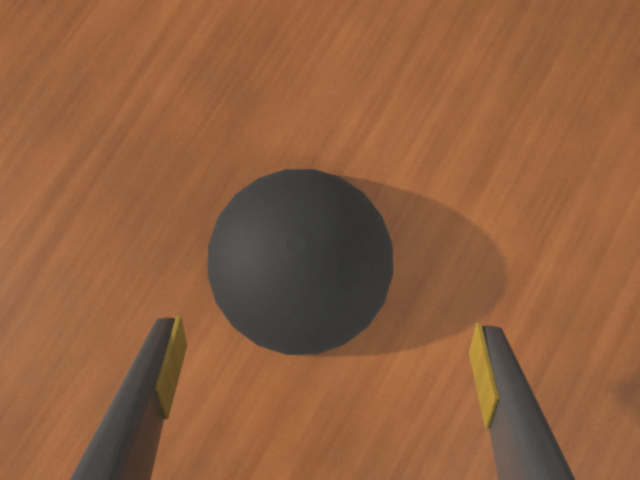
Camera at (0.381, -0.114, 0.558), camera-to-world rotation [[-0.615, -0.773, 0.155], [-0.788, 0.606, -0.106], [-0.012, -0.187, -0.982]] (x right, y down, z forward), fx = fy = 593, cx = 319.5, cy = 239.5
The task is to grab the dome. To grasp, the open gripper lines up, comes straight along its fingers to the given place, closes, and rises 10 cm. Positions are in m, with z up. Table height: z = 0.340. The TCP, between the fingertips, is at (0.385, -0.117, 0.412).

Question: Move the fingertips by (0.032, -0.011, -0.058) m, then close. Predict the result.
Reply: It's held firmly, and lifts cleanly.
